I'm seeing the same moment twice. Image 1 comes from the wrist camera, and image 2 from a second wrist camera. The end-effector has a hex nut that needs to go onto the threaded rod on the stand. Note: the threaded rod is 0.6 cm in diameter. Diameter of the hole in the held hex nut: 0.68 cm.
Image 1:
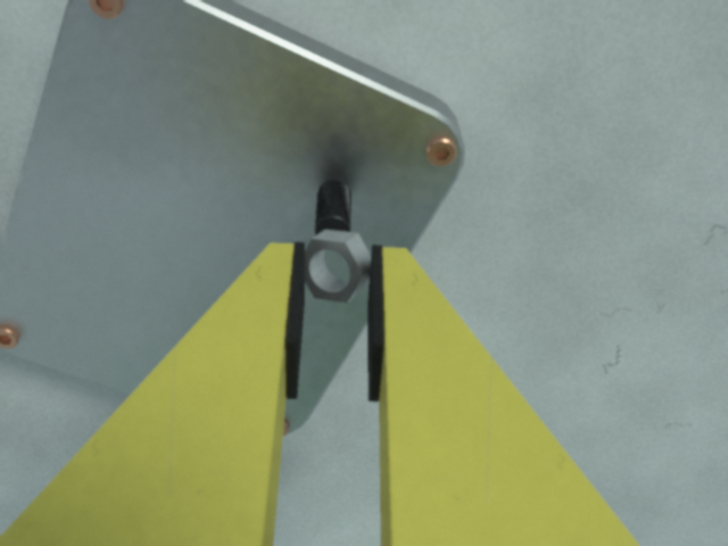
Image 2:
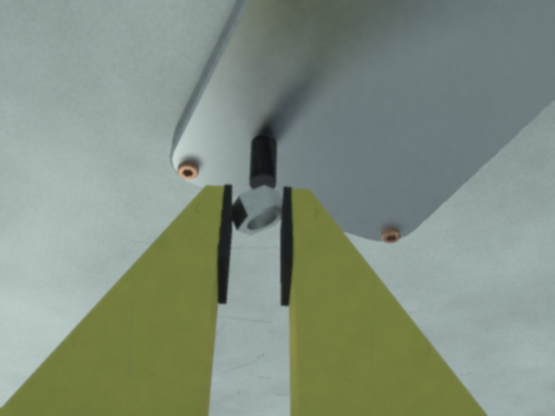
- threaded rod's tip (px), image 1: (332, 232)
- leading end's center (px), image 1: (343, 260)
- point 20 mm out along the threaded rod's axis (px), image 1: (328, 307)
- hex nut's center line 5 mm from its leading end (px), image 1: (329, 270)
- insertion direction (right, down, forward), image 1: [-0.01, -0.57, 0.82]
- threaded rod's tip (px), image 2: (262, 184)
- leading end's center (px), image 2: (253, 200)
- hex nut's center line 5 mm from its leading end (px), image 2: (262, 220)
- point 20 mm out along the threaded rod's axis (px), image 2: (260, 261)
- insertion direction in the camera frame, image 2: [0.01, -0.77, 0.64]
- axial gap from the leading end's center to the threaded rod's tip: 5.8 mm
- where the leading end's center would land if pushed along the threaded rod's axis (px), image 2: (253, 179)
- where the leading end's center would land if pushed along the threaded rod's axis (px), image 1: (344, 240)
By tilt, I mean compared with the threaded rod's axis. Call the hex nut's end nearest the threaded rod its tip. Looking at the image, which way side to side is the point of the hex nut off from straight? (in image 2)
Left
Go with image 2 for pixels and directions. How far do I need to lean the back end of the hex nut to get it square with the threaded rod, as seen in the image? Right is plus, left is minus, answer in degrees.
-24°
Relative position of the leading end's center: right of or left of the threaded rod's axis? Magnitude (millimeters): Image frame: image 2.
left, 1.9 mm
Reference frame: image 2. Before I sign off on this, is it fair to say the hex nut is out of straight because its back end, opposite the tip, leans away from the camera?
Yes
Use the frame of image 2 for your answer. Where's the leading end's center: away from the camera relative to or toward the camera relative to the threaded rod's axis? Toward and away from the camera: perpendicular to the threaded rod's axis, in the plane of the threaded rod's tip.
toward
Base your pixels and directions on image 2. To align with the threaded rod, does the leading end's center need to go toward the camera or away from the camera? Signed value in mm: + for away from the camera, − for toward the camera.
1.5
